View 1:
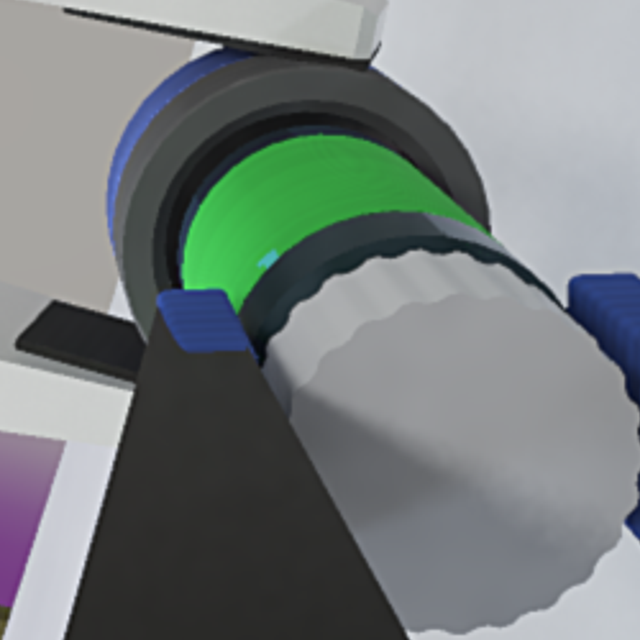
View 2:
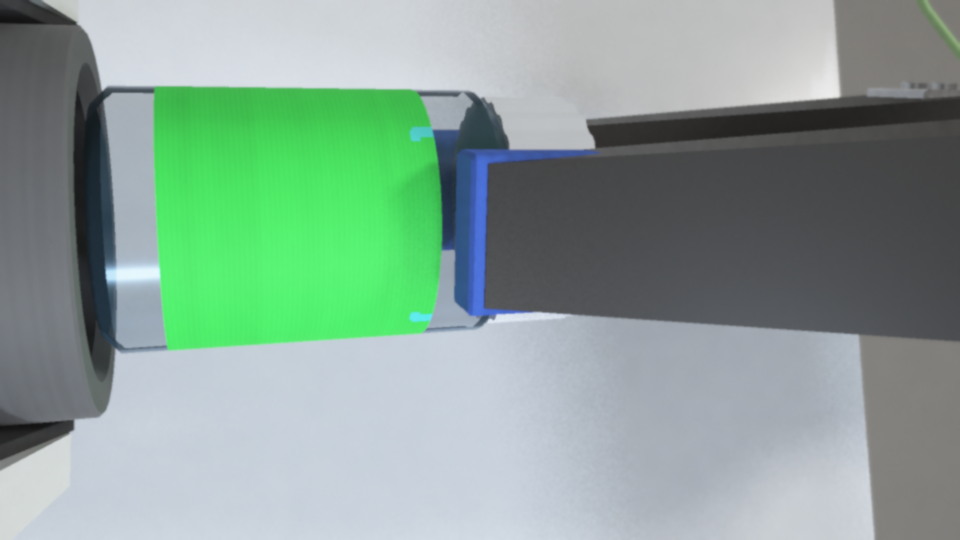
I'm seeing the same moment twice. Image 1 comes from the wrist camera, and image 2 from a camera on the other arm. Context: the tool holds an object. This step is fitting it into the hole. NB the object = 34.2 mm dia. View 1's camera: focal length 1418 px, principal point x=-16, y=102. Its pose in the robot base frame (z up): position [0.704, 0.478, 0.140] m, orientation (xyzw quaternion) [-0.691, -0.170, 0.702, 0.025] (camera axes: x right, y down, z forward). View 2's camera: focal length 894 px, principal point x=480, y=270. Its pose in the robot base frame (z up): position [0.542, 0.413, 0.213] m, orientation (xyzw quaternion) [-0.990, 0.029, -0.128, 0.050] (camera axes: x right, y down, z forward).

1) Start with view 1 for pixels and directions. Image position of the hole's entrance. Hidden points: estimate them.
x=305, y=249
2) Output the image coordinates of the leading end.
x=306, y=248
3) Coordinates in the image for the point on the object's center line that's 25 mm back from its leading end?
x=352, y=316
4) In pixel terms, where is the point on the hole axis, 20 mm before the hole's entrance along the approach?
x=341, y=302
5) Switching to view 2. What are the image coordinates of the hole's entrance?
x=96, y=223
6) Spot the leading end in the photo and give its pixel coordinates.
x=100, y=221
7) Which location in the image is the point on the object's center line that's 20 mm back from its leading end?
x=260, y=216
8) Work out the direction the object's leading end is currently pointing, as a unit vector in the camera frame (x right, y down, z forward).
[-0.96, 0.05, -0.29]
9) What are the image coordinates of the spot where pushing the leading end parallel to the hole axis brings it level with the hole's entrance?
x=96, y=221
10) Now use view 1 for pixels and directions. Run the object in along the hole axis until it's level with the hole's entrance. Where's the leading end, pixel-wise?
x=305, y=247
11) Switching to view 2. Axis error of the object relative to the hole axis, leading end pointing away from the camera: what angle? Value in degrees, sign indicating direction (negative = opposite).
0
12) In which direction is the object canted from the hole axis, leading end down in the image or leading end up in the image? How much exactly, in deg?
0°
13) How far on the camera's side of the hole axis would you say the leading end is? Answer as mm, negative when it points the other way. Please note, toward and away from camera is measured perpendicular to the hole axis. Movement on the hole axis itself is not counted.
0.0
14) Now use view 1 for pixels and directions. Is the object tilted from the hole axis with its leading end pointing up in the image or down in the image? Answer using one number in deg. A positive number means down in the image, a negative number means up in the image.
0
